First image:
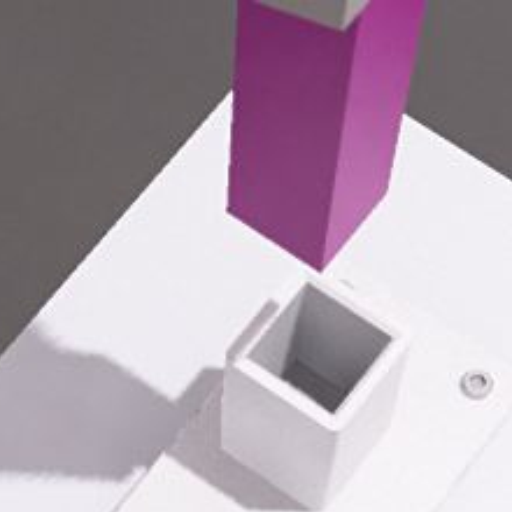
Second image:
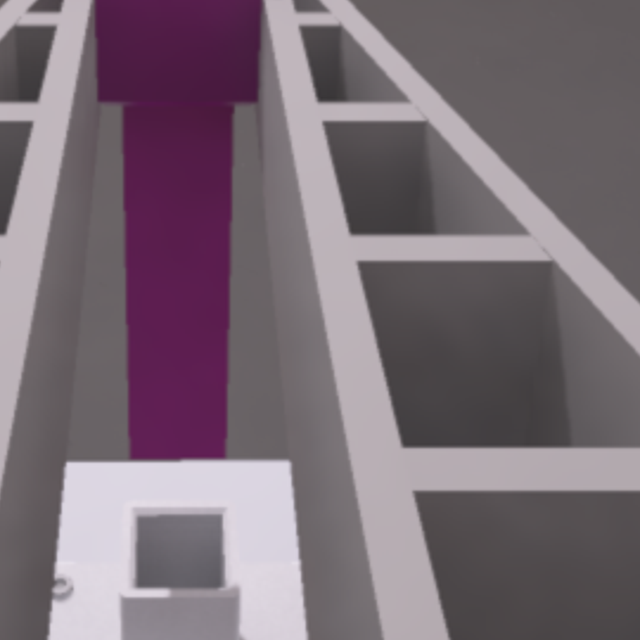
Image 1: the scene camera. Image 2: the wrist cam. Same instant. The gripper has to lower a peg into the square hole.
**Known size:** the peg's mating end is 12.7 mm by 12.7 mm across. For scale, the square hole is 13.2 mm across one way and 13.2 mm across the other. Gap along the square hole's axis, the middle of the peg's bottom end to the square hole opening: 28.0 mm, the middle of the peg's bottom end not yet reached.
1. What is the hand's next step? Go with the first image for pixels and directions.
Move the peg 0.004 m right and 0.002 m towards the camera. Then slide it straight in.
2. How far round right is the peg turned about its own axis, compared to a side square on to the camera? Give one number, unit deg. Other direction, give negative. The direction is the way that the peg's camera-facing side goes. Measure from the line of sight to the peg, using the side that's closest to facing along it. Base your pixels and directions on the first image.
-29
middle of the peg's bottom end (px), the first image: [307, 202]
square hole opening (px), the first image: [319, 344]
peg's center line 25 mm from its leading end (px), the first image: [324, 67]
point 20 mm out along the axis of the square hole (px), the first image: [332, 263]
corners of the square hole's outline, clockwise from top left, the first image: [306, 277], [394, 334], [333, 412], [244, 353]
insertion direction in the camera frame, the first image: [-0.04, 0.36, 0.93]
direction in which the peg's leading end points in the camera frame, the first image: [-0.04, 0.36, 0.93]
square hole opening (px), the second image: [179, 546]
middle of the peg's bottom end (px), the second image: [177, 423]
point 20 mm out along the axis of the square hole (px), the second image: [179, 444]
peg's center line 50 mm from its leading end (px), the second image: [177, 101]
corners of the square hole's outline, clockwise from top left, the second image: [136, 511], [222, 511], [226, 584], [134, 585]
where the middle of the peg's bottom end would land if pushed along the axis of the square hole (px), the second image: [177, 572]
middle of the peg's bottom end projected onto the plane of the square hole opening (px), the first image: [291, 322]
